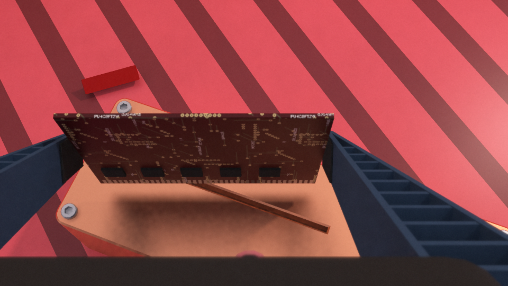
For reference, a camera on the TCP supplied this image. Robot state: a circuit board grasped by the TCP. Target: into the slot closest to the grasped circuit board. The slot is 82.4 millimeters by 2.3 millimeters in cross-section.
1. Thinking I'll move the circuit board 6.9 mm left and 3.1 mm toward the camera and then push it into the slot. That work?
Not yet. That move goes the wrong way. Twist the circuit board 20° clockwise, as seen from its tail end. Shift the circuit board 6.9 mm right and 3.1 mm toward the camera. Then slide it straight in.
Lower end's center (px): (208, 181)
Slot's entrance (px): (228, 194)
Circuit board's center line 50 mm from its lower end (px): (195, 123)
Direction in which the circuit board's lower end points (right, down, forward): [0.00, 0.41, 0.91]
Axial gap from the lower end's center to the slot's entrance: 9.4 mm
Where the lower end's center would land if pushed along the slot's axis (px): (210, 190)
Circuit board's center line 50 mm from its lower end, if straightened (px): (195, 123)
